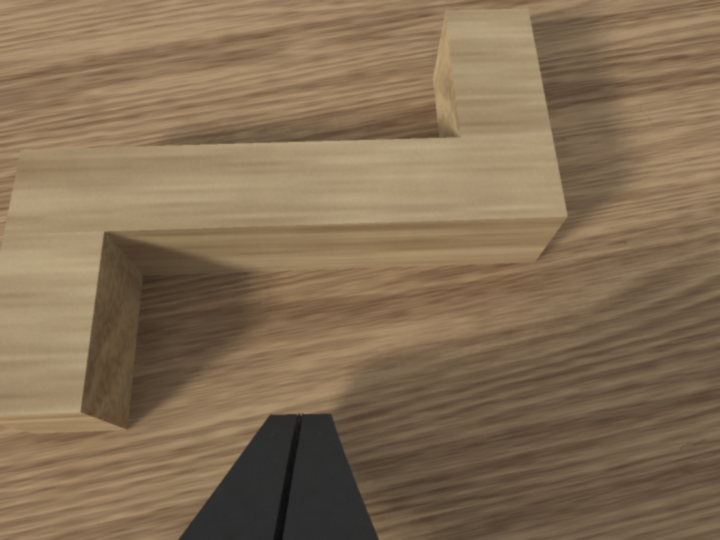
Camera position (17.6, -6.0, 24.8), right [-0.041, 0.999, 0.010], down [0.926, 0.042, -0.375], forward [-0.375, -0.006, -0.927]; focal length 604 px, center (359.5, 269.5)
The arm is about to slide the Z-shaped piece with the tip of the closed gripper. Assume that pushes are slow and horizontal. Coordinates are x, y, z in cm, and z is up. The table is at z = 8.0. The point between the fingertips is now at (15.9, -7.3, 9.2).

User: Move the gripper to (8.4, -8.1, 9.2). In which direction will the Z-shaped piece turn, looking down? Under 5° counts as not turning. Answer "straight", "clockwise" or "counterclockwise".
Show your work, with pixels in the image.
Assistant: The push goes from (302, 439) to (295, 175).
In the image, it goes mostly up.
The center of mass is at (294, 209). Projected to the push's height, it's at (295, 214).
The push's line passes through the center of mass.
Pushing up, through the center of mass, slides it with almost no turn.
Answer: straight

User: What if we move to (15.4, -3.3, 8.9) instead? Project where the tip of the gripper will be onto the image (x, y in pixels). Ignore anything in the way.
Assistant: (460, 426)

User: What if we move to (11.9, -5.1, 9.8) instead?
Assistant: (396, 284)
